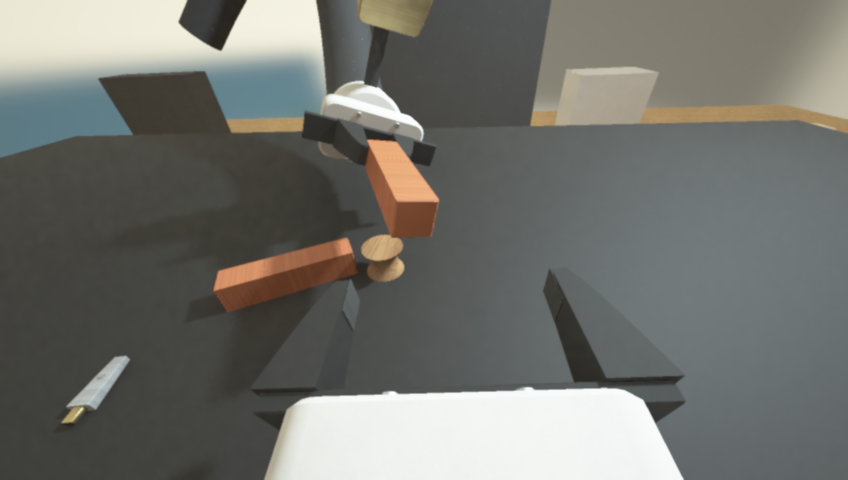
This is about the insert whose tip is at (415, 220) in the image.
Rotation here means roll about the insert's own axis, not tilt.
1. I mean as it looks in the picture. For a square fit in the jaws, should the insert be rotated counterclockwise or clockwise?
clockwise
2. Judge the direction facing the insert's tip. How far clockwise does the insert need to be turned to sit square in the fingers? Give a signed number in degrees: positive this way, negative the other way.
+9.4
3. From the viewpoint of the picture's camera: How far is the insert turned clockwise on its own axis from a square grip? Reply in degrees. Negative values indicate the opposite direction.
-9.4
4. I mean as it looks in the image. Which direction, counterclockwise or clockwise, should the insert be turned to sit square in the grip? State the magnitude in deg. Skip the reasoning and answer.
9.4 deg clockwise
